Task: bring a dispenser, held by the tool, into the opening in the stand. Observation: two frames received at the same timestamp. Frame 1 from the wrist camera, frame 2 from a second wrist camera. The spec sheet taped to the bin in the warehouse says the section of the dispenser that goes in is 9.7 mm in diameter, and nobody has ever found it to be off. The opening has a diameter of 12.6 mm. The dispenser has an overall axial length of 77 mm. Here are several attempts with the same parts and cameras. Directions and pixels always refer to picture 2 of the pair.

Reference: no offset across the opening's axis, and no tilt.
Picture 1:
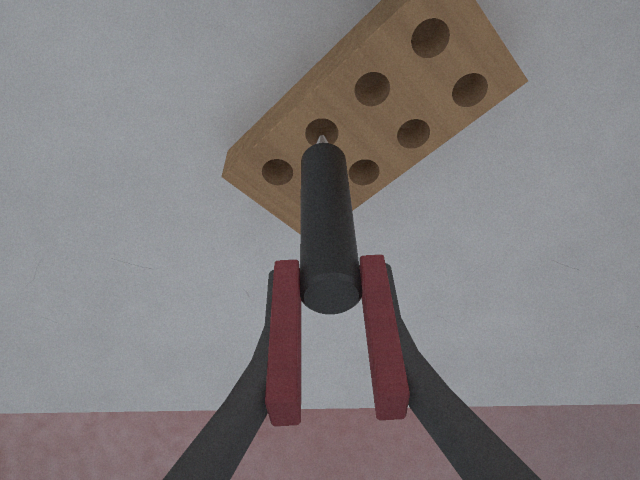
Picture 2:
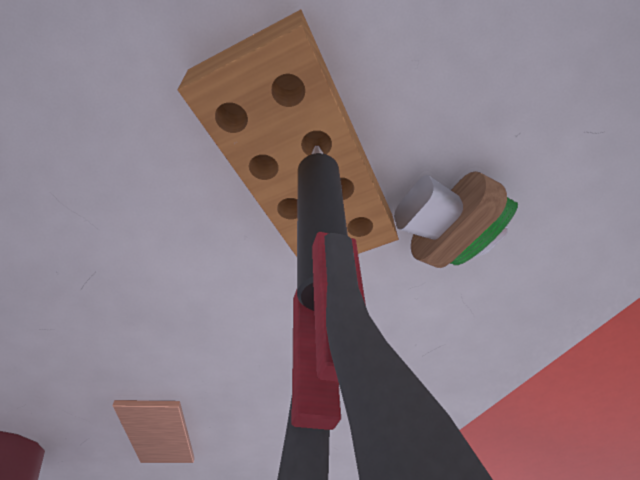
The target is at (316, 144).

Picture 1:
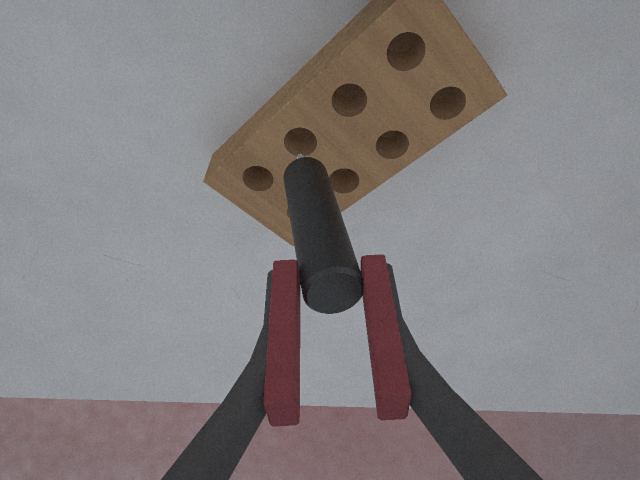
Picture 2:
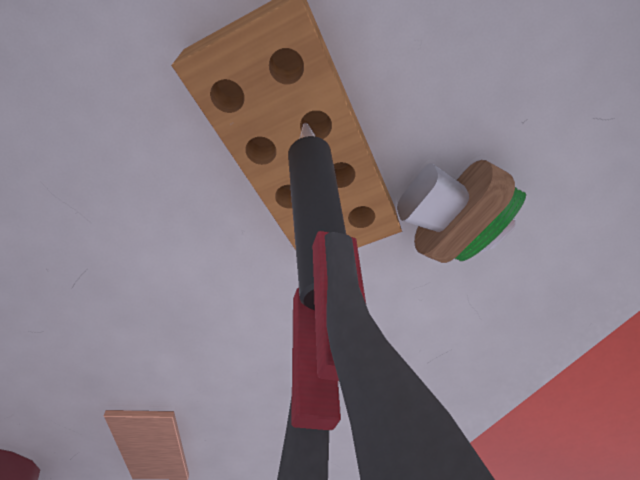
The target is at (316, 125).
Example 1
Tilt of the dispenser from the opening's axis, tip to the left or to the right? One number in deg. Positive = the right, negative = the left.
-4

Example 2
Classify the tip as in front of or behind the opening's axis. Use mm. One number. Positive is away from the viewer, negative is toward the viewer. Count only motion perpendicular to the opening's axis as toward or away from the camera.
-2

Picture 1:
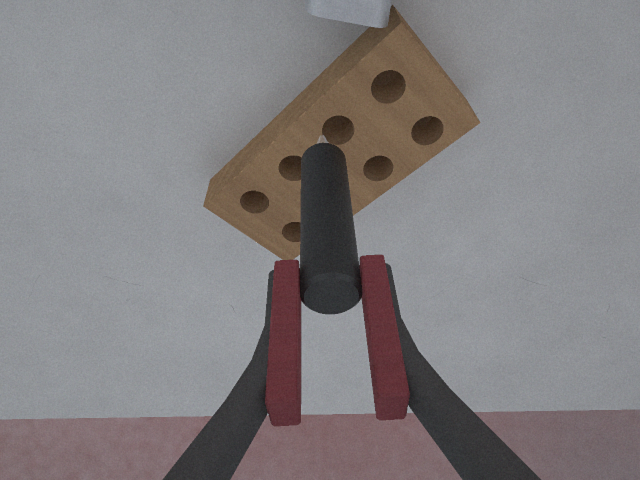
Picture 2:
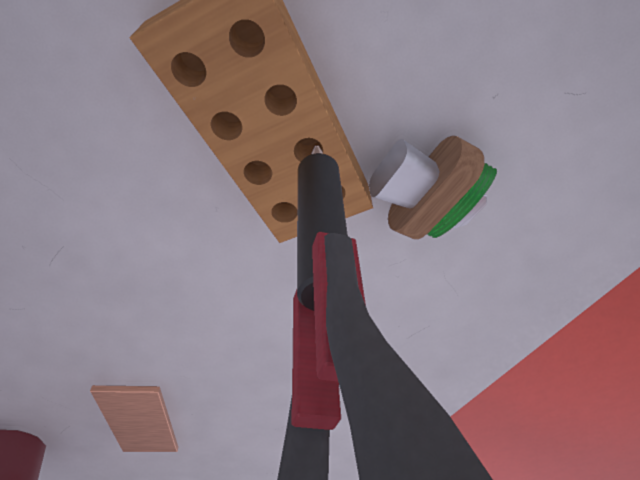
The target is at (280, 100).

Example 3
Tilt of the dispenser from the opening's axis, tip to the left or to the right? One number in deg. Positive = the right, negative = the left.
0

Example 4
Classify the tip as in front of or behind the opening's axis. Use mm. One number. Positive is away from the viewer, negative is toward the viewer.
+16

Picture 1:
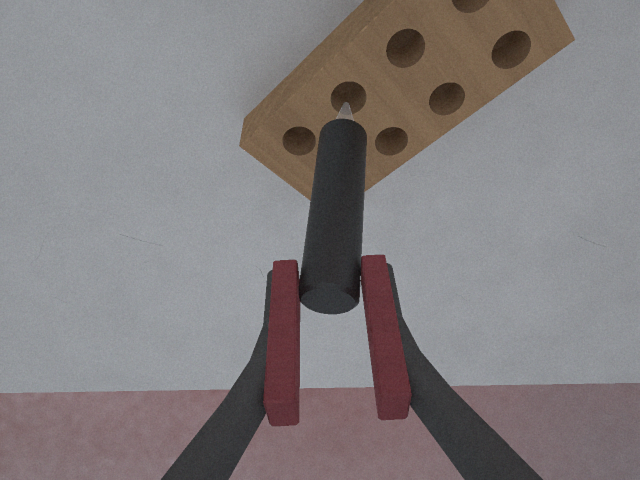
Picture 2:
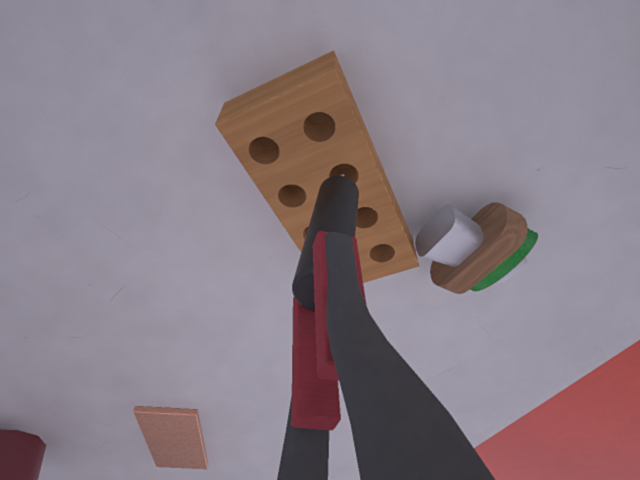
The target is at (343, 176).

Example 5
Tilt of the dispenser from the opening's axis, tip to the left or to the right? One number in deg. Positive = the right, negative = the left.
+6

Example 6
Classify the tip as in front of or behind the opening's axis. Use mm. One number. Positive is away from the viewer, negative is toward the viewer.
-1

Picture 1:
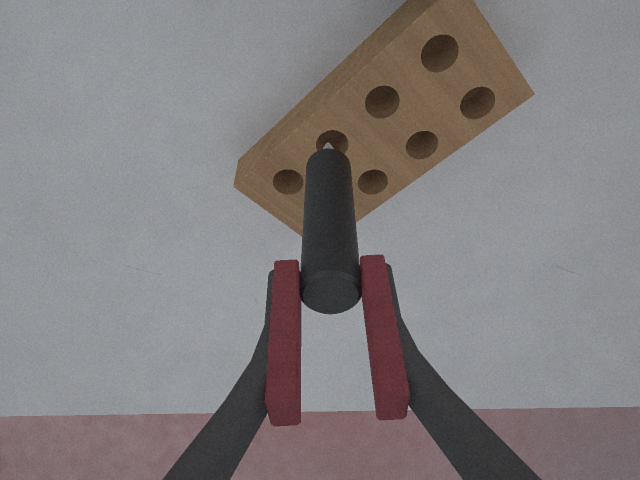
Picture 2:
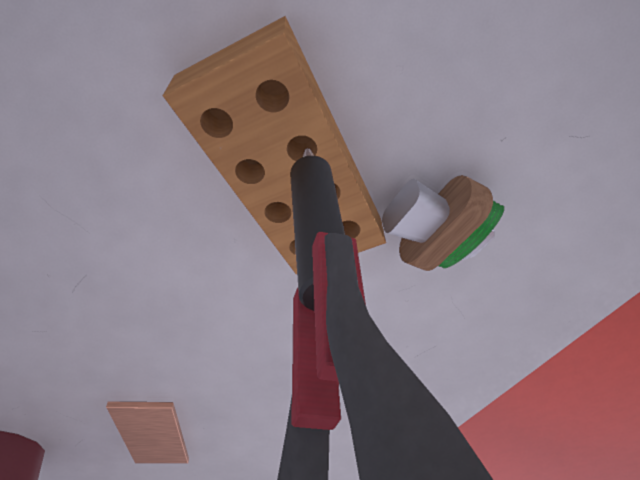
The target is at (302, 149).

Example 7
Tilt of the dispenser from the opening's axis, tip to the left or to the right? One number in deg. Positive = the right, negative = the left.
-3

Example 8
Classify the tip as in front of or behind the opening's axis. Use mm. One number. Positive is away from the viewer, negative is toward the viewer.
-1

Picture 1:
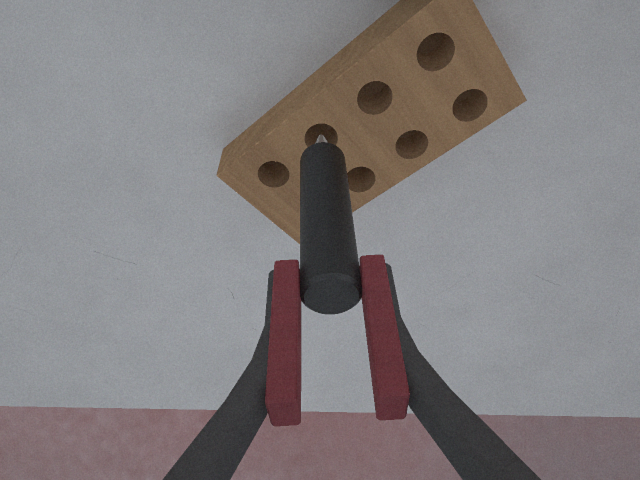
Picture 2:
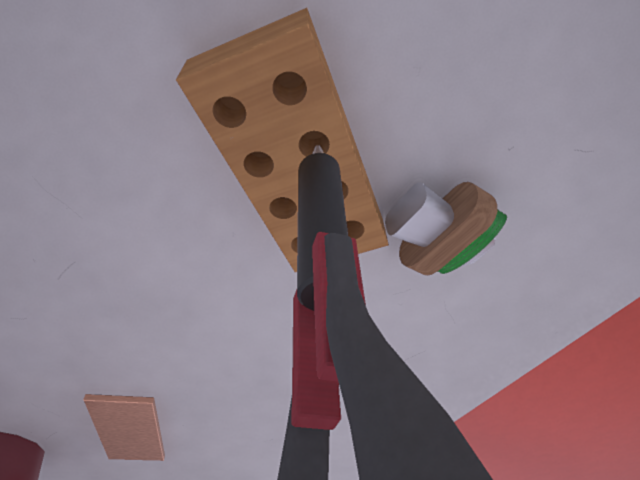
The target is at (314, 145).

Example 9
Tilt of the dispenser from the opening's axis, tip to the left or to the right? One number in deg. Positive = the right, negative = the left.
0

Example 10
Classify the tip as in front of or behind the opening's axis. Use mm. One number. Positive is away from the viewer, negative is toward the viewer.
+1
